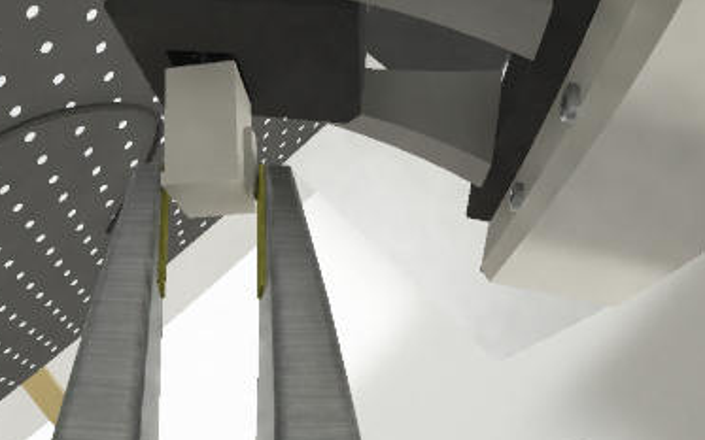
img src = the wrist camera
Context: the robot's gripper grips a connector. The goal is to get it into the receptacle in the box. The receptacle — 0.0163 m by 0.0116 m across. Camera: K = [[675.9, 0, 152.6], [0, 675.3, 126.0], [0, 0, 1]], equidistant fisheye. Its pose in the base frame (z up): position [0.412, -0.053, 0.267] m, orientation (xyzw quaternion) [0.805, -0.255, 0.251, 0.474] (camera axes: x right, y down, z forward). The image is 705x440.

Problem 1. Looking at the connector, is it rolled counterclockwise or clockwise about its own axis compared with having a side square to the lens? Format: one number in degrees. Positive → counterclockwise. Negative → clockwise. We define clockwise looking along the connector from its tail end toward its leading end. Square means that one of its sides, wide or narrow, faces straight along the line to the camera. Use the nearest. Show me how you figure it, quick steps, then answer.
Across its leading end, its midline runs from (178, 89) to (242, 82)
Square to the camera, that would run from (177, 86) to (243, 85)
So it's rolled about 12° counterclockwise
Answer: 12

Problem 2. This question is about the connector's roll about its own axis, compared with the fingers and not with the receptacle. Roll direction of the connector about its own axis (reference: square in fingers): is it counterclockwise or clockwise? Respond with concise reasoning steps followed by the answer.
Across its leading end, its midline runs from (178, 89) to (242, 82)
Square in the fingers, that would run from (177, 86) to (243, 85)
So it's rolled about 12° counterclockwise
Answer: Counterclockwise

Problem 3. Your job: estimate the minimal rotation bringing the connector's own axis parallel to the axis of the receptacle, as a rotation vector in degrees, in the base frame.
[-1, -12, -1]

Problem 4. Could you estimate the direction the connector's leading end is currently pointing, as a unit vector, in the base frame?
[0.67, 0.02, -0.74]

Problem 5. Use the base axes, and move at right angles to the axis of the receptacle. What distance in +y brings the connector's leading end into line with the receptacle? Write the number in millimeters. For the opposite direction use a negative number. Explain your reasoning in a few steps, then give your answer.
Move right ≈ -0.2 mm, along [0.57, -0.20, 0.80]
Move away from the camera ≈ 0.0 mm, along [-0.12, -0.98, -0.16]
y: -0.2 × -0.2 + 0.0 × -0.98 = 0.0 mm
Answer: 0.0

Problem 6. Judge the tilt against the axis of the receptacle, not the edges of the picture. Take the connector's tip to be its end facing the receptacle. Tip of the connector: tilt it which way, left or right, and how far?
12° to the right

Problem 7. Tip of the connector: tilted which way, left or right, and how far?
12° to the left
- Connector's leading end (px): (210, 85)
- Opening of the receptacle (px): (210, 77)
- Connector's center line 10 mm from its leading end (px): (211, 141)
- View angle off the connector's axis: 63°
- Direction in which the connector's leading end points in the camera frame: [0.02, -0.91, 0.41]
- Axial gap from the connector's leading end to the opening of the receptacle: 1.5 mm
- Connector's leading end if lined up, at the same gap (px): (209, 85)
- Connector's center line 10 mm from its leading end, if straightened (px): (198, 140)
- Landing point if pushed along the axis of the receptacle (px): (211, 77)
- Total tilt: 12°
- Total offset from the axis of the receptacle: 0.2 mm
